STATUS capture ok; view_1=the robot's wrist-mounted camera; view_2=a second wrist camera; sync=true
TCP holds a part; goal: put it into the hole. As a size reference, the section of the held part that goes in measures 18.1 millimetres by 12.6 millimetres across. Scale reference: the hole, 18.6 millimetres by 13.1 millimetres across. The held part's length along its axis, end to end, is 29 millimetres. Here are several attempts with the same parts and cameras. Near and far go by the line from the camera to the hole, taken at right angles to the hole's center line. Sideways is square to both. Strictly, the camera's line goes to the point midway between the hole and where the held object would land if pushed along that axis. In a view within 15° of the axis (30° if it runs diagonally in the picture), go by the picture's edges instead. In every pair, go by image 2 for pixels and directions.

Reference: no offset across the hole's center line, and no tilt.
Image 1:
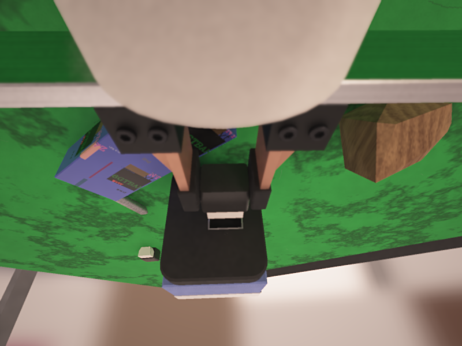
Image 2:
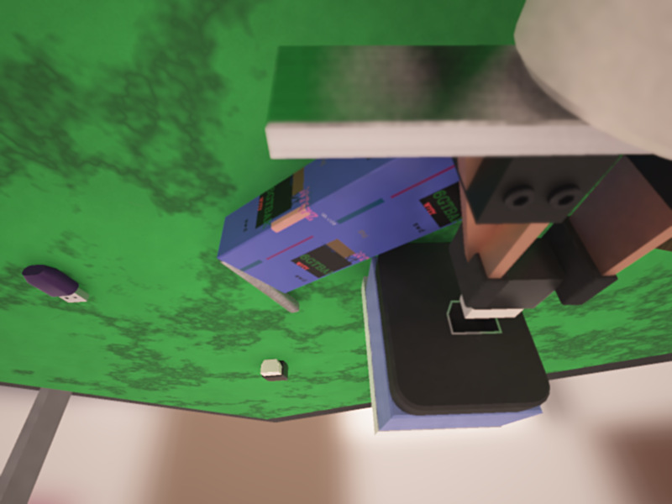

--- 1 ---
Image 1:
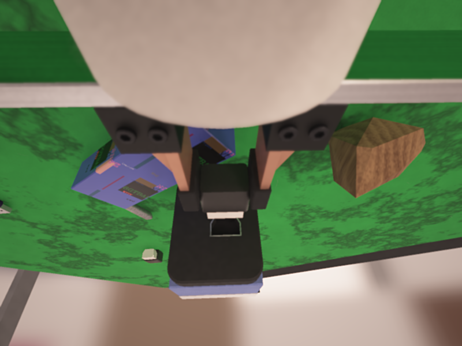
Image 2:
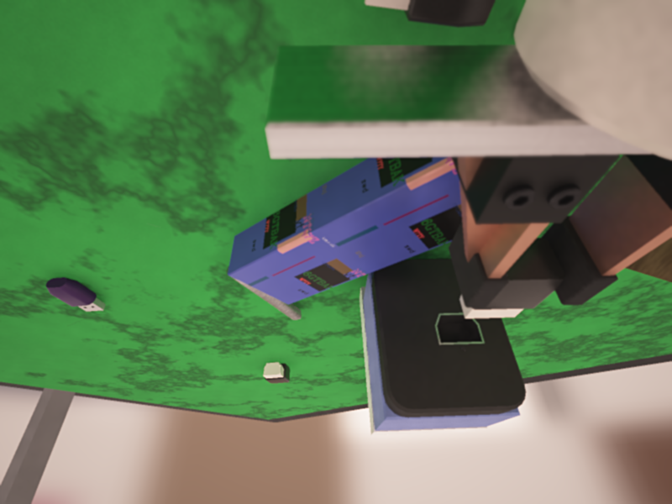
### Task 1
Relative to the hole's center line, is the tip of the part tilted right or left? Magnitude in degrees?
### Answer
0.0°

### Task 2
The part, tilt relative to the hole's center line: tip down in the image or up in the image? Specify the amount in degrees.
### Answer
0.0°

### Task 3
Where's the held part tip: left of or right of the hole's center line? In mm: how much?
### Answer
right, 0.1 mm

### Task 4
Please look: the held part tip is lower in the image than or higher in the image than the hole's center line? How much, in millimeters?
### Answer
lower, 1.7 mm

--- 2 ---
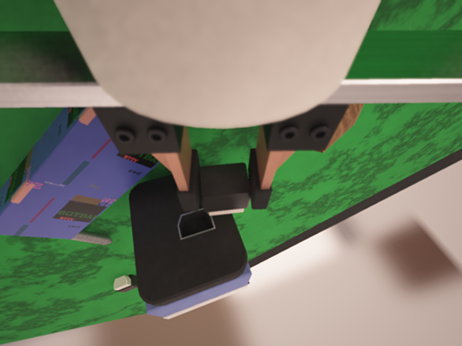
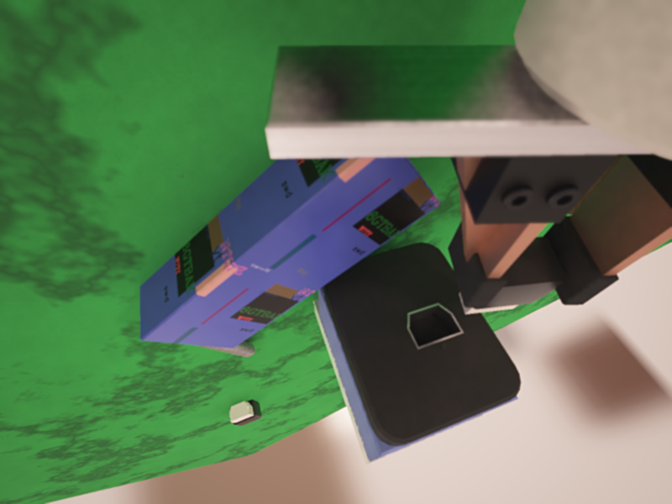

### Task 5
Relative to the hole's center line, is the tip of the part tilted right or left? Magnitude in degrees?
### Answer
left, 4.6°

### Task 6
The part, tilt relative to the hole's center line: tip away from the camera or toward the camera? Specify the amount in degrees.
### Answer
away, 5.3°

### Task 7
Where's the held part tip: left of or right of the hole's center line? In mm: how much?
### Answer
right, 8.6 mm

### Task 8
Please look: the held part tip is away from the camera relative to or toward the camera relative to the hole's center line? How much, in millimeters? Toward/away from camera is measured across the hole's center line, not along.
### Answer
away, 16.3 mm

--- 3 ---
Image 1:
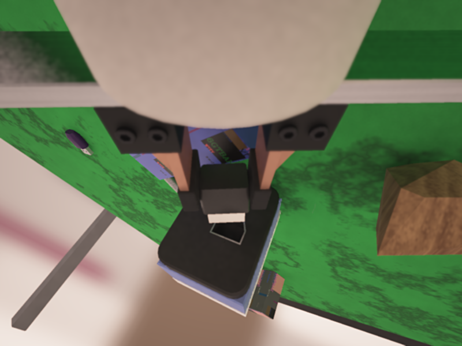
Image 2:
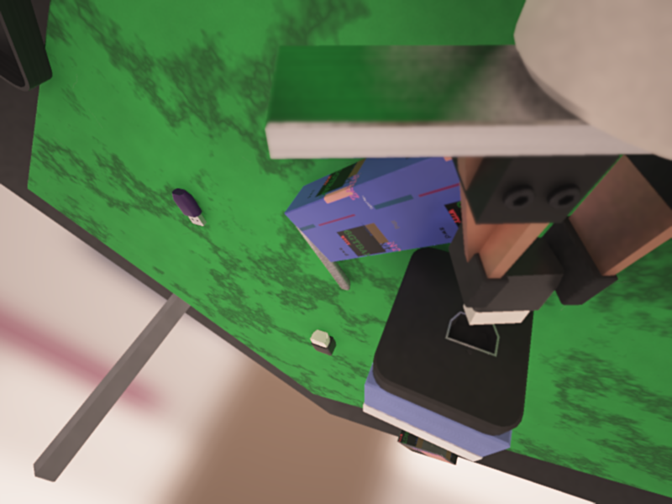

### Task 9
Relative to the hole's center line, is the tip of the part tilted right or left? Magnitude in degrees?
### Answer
left, 2.3°

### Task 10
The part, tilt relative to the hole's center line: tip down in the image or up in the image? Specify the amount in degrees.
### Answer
down, 5.1°

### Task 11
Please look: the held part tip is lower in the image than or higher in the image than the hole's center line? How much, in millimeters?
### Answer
0.0 mm
